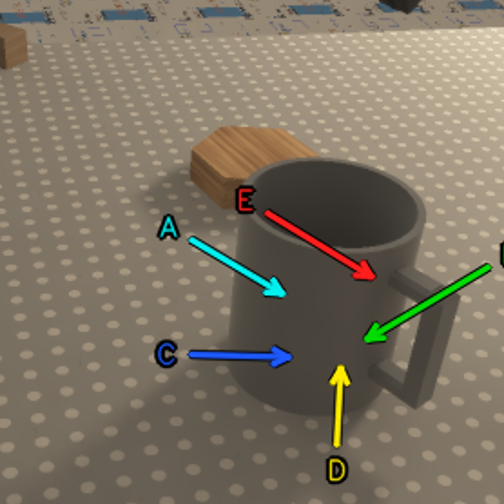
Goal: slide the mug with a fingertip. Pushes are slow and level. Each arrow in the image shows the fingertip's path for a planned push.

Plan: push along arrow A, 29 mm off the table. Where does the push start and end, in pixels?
From (191, 239) to (281, 293)

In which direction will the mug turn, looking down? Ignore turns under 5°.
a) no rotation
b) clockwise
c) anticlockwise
a
